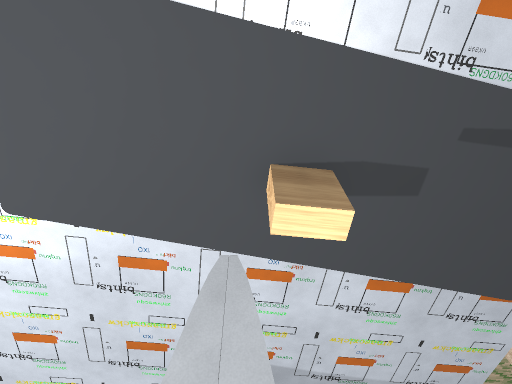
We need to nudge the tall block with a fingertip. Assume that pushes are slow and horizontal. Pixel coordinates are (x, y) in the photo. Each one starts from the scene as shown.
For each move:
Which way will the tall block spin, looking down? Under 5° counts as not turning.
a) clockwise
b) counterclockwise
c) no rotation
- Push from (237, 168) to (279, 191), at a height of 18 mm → b
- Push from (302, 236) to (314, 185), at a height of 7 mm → b
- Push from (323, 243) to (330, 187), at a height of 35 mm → b
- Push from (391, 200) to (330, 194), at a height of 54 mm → b
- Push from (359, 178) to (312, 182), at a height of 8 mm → c
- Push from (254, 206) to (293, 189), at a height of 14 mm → a
